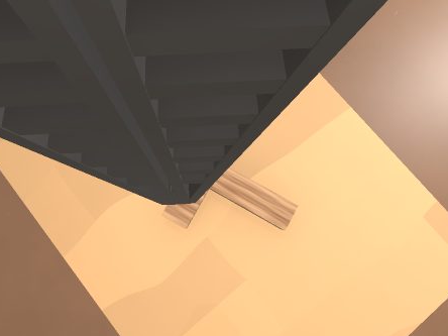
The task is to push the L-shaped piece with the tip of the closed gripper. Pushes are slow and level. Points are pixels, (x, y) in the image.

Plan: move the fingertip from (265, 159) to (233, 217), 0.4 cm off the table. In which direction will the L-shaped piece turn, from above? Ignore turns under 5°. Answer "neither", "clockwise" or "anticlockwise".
clockwise
